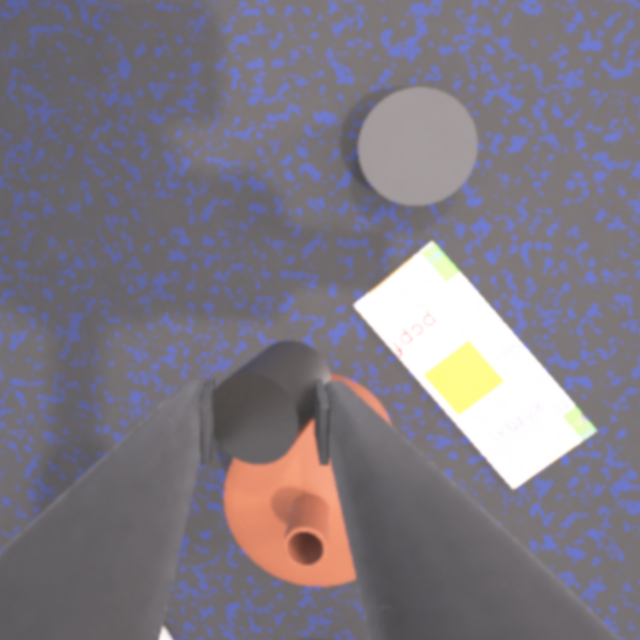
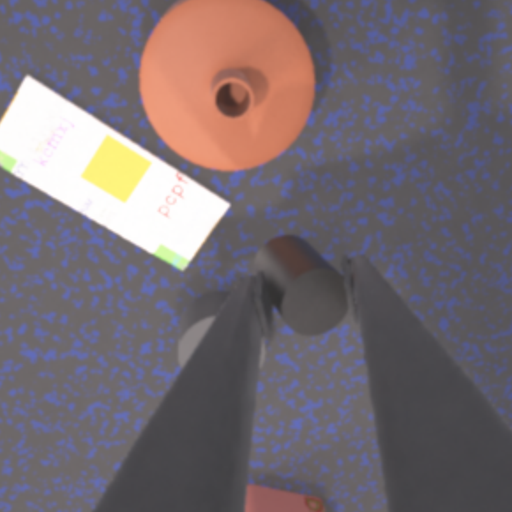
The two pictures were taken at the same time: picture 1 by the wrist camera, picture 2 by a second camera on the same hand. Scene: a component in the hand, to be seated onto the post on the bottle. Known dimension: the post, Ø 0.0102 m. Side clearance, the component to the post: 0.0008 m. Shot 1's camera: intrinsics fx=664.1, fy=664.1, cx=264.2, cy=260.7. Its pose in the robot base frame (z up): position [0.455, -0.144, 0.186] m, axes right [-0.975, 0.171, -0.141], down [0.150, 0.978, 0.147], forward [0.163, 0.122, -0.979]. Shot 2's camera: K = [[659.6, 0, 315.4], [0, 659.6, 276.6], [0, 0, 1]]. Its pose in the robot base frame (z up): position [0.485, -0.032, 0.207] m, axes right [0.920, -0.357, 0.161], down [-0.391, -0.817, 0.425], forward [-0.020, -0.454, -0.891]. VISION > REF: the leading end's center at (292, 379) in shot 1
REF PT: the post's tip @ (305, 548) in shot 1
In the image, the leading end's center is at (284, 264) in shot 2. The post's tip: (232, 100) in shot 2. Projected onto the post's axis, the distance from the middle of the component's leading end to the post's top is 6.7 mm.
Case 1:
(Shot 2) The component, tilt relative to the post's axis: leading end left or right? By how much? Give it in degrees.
11° left

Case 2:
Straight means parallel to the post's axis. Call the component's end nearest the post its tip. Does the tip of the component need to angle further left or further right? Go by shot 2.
Further right

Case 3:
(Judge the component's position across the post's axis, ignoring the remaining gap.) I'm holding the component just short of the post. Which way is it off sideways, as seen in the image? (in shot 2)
Right.

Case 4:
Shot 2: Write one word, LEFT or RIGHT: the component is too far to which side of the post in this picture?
RIGHT

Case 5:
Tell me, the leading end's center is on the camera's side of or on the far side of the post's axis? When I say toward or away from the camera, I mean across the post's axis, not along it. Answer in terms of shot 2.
Far side

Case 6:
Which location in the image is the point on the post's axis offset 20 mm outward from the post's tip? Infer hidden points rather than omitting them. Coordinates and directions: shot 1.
(297, 606)

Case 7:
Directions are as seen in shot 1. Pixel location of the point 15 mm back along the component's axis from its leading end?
(268, 403)

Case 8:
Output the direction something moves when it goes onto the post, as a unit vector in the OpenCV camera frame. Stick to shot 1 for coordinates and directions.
[0.14, -0.15, 0.98]

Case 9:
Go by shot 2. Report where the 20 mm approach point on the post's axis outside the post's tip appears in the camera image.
(237, 117)

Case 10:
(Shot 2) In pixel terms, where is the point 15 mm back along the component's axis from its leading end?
(304, 288)

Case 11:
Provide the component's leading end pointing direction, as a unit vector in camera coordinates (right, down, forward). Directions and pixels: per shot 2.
[-0.35, -0.38, 0.86]

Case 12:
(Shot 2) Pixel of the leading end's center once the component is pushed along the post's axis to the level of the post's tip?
(281, 254)

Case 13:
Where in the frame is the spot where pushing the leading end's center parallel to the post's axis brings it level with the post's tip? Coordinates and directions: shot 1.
(295, 369)

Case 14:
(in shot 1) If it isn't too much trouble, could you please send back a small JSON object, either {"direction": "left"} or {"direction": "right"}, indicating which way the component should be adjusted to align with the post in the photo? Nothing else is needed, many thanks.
{"direction": "right"}
